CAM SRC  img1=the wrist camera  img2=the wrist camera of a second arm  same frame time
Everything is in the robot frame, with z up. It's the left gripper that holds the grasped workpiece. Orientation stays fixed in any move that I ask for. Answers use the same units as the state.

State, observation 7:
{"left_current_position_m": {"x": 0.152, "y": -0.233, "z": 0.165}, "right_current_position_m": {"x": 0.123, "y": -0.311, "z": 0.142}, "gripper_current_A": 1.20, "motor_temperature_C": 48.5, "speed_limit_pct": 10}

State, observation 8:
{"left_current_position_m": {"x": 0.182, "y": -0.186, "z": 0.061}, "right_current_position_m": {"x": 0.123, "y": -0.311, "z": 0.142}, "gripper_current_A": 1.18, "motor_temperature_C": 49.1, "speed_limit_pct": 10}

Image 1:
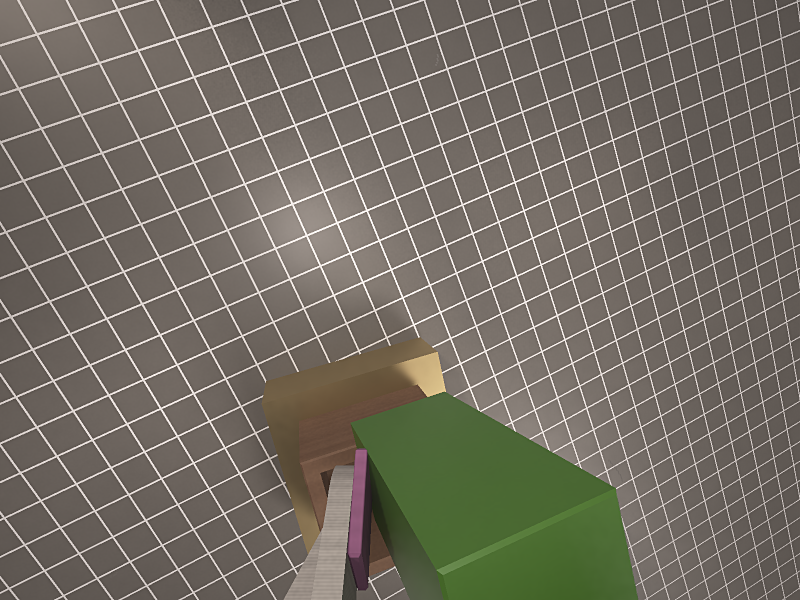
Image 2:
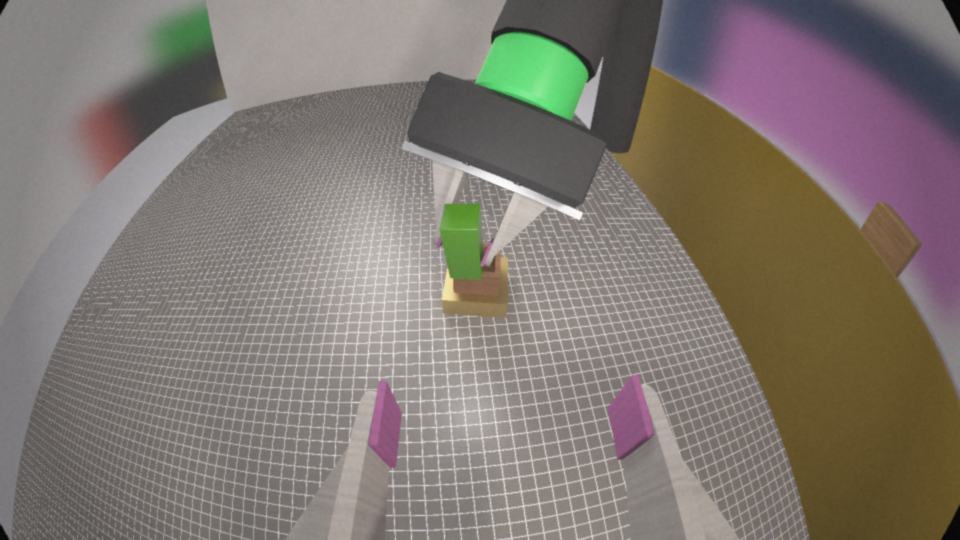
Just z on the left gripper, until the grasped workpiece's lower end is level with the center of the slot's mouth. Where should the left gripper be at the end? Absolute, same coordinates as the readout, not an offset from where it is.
{"x": 0.182, "y": -0.186, "z": 0.057}

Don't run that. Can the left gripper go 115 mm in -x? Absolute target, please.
{"x": 0.067, "y": -0.186, "z": 0.061}
